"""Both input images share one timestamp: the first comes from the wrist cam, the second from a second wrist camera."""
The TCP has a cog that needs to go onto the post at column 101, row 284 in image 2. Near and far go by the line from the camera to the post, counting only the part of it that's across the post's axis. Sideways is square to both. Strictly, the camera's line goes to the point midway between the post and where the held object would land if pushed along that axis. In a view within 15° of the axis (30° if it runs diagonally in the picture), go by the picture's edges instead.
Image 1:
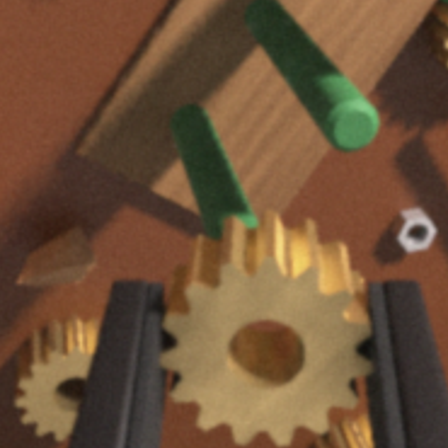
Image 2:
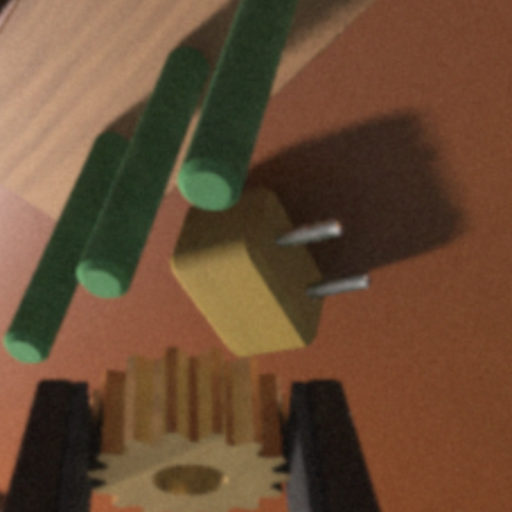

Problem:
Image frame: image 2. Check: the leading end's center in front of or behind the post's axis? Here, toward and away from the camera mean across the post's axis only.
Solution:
in front

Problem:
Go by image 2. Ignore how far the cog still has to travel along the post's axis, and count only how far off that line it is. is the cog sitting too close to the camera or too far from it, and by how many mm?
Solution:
too close to the camera, 16.5 mm

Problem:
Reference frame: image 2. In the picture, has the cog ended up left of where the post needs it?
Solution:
No

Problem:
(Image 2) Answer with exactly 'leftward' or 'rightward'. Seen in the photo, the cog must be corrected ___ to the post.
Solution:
leftward

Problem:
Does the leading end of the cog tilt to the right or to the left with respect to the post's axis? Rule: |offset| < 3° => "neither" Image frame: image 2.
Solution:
left

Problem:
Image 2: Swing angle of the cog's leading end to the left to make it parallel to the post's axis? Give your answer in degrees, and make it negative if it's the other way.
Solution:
-14

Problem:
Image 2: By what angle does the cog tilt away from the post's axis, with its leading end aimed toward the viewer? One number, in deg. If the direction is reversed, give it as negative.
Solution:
0

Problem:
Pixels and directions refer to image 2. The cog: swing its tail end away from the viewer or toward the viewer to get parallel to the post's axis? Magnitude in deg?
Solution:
0°
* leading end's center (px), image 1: x=266, y=300
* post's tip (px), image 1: x=354, y=129
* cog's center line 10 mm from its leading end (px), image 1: x=266, y=341
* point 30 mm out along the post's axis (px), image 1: x=423, y=217
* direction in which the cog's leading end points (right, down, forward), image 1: [0.00, -0.24, 0.97]
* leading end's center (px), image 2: x=188, y=399
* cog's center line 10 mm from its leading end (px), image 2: x=189, y=461
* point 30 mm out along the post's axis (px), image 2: x=46, y=423
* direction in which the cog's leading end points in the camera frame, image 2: [0.00, -0.86, 0.50]
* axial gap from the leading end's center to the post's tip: 27.7 mm
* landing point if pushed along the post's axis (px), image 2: x=228, y=262
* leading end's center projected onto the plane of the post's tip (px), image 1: x=227, y=204
